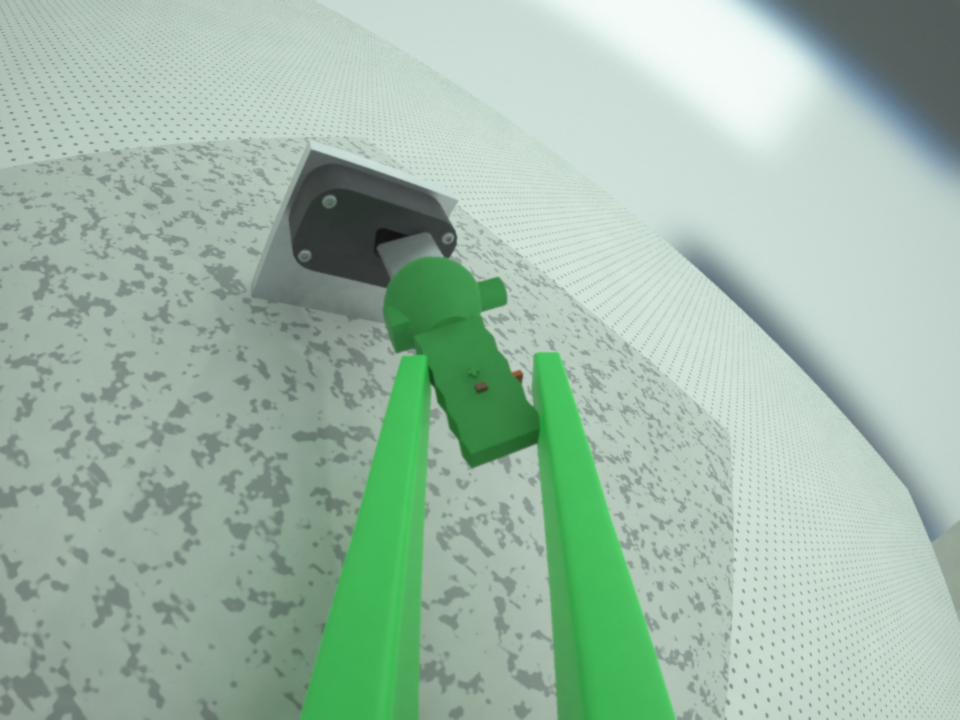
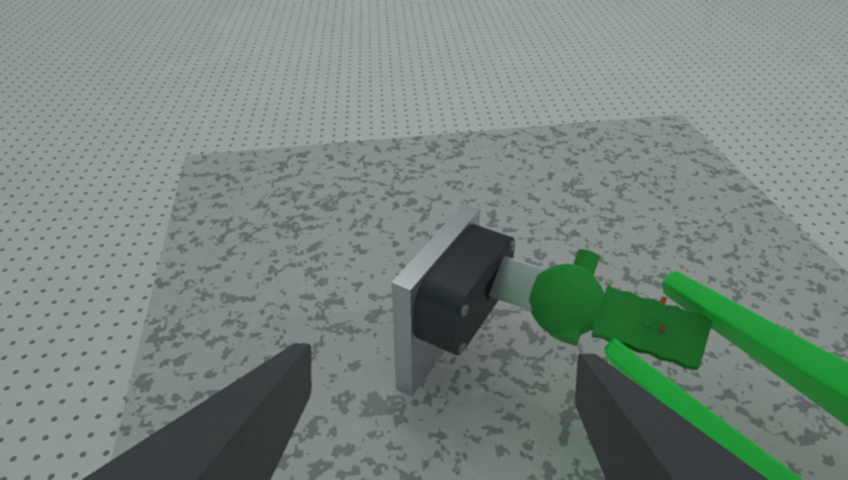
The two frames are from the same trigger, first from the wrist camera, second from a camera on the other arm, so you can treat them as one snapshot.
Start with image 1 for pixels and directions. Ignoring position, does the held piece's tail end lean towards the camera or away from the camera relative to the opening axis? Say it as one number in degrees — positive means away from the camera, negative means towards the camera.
+3
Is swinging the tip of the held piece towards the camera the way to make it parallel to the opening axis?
No
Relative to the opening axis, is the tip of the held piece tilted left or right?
Left
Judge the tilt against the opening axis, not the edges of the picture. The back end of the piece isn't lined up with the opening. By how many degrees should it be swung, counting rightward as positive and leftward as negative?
-3°
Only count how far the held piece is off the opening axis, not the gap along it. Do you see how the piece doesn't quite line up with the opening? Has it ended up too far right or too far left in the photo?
It's ended up too far right.
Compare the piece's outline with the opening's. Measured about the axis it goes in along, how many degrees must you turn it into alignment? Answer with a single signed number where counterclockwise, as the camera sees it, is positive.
-34 degrees
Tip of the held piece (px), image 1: [404, 248]
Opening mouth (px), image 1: [398, 248]
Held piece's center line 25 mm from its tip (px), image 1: [428, 295]
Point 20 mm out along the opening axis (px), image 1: [413, 284]
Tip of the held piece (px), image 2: [497, 278]
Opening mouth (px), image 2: [494, 281]
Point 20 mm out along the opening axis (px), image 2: [539, 298]
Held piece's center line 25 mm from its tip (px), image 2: [556, 297]
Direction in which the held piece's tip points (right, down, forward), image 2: [-0.90, -0.28, 0.34]
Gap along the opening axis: 0.6 mm
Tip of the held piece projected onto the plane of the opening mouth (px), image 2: [496, 278]
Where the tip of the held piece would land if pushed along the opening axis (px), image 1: [403, 247]
